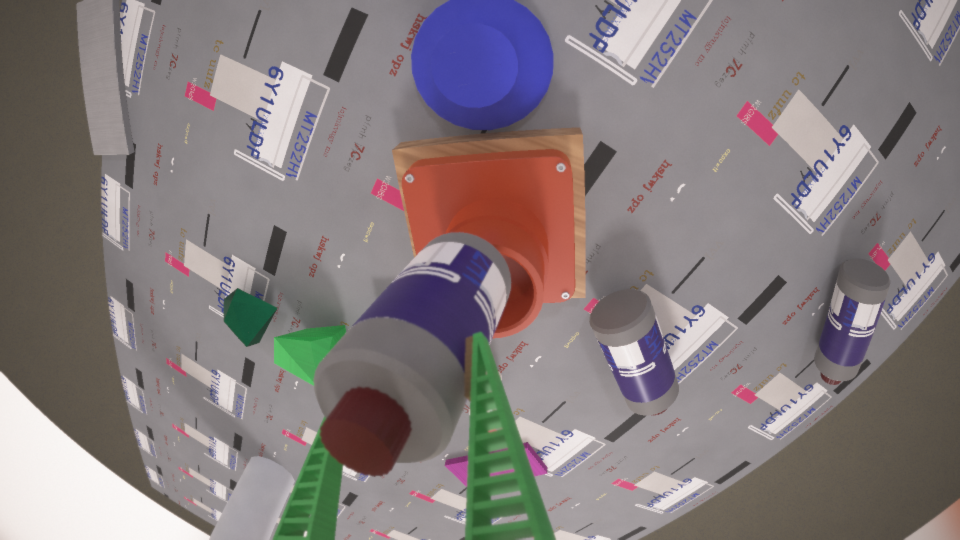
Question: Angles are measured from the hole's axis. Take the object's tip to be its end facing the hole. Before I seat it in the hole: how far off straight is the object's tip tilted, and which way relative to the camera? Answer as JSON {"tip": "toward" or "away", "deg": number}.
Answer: {"tip": "away", "deg": 4.0}
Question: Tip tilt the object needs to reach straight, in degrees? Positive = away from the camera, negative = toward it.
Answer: -4.0°
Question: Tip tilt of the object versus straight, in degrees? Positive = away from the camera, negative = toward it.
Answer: +4.0°
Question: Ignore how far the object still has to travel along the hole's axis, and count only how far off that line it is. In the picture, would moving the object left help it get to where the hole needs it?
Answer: No
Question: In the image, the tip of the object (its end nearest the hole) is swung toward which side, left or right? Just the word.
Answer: right
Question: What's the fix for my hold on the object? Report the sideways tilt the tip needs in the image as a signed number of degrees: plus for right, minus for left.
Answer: -7.4°
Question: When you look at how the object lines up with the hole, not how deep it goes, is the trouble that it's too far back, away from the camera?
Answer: No
